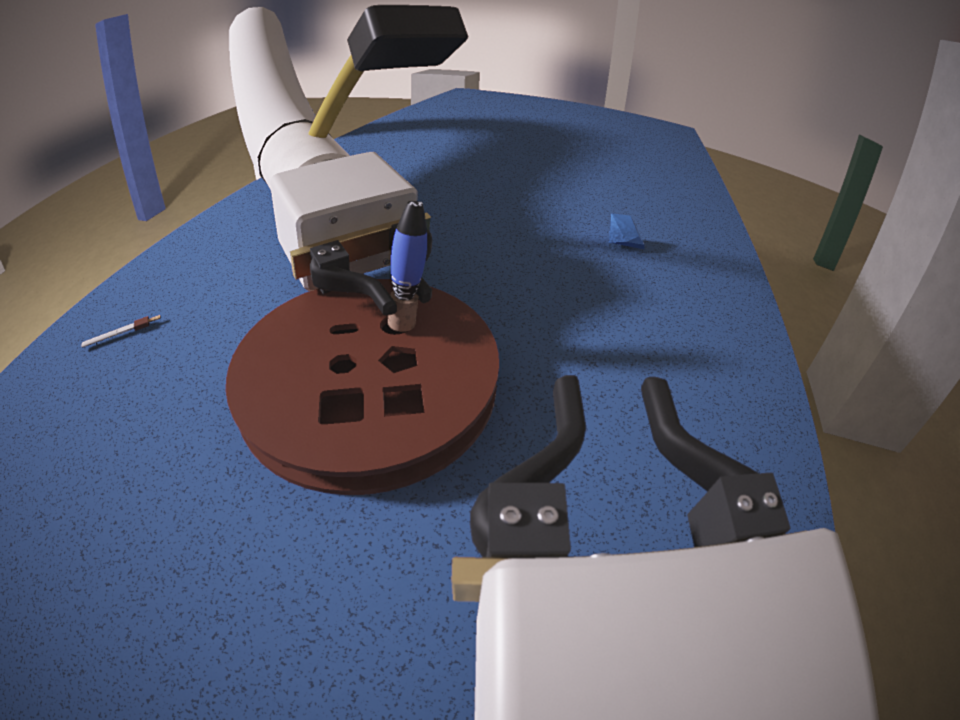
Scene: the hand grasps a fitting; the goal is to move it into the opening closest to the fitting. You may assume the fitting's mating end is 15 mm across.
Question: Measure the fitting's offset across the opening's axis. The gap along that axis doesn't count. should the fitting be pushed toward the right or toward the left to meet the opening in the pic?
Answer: toward the left
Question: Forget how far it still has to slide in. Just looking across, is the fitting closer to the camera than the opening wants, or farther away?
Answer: closer
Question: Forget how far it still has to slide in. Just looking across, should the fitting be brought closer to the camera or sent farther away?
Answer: farther away
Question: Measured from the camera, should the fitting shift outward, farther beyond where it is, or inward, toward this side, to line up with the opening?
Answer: Outward
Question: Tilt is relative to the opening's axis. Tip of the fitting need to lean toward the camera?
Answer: No
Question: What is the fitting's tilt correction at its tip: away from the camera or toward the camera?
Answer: The tip needs 4° away from the camera.
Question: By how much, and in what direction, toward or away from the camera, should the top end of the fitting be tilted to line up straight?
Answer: 4° toward the camera
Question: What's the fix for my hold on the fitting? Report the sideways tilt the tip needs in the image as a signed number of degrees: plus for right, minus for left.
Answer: 8°
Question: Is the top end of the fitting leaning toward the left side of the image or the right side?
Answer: Right side
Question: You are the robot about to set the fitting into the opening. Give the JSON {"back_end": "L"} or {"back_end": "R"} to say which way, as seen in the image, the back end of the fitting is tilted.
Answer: {"back_end": "R"}
